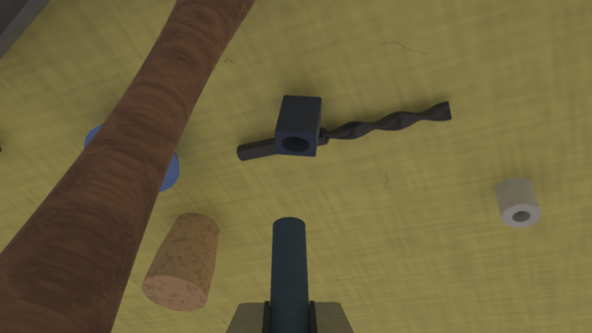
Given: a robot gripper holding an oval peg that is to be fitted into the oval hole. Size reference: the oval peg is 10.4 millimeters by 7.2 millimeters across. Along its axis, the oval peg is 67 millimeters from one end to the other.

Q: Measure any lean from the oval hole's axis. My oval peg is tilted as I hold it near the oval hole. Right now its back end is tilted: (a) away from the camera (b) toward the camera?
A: b
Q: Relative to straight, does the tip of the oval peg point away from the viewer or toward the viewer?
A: away
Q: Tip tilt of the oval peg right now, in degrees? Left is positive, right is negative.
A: +7°
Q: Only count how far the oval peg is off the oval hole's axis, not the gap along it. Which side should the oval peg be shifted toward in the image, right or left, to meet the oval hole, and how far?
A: Left, 2.9 mm
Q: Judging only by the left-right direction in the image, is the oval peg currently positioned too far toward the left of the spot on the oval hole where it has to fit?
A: No
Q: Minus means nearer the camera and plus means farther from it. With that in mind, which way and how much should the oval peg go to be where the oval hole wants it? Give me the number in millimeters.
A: -1.4 mm
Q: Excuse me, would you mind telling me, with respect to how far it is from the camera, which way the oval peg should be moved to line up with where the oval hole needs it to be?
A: Nearer the camera
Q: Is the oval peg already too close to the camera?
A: No
